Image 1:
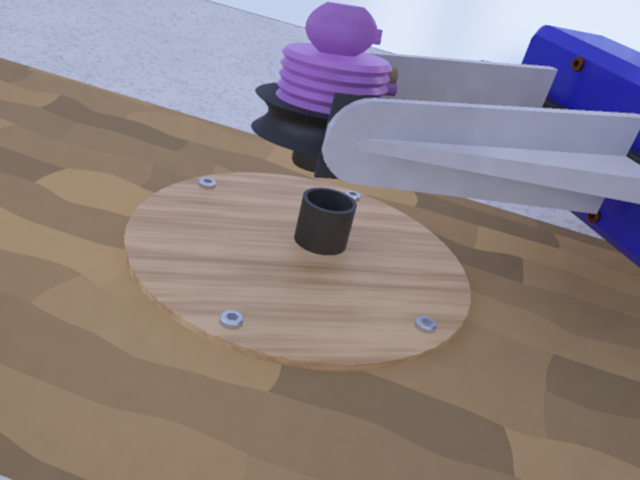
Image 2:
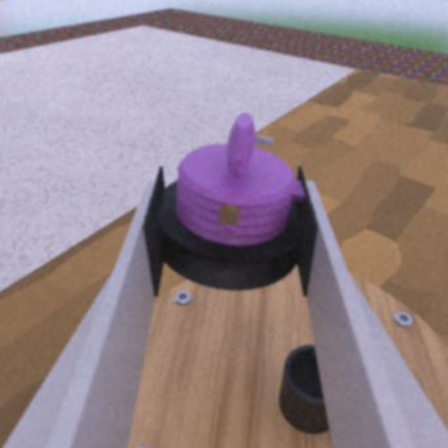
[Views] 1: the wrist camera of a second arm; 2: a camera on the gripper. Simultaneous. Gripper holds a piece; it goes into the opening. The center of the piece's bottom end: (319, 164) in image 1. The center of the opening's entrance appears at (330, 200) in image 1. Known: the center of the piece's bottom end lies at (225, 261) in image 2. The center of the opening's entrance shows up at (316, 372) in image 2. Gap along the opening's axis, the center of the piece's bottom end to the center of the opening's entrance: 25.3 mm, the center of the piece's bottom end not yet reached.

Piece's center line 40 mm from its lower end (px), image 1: (343, 18)
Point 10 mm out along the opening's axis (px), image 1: (336, 174)
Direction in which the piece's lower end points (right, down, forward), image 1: [-0.16, 0.90, 0.41]
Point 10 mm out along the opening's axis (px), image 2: (322, 351)
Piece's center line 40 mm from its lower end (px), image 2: (242, 133)
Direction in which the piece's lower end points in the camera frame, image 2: [-0.11, 0.81, 0.57]
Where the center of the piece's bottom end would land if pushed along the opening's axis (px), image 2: (224, 318)
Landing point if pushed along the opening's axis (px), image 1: (302, 241)

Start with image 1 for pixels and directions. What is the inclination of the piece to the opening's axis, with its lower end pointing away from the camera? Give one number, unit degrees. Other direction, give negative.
-4

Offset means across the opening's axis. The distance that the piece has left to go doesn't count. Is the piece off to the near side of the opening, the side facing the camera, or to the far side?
near

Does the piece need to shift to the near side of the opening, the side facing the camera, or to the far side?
far
